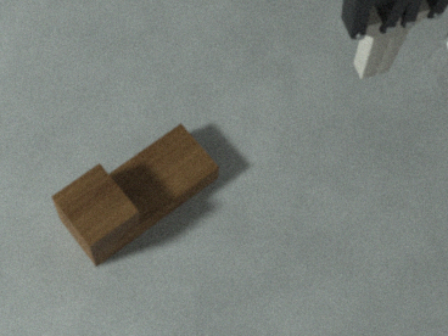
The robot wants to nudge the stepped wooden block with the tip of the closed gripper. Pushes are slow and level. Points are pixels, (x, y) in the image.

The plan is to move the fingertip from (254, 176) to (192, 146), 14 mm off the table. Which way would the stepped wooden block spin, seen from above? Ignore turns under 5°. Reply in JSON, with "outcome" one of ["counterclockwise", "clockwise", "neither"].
{"outcome": "counterclockwise"}
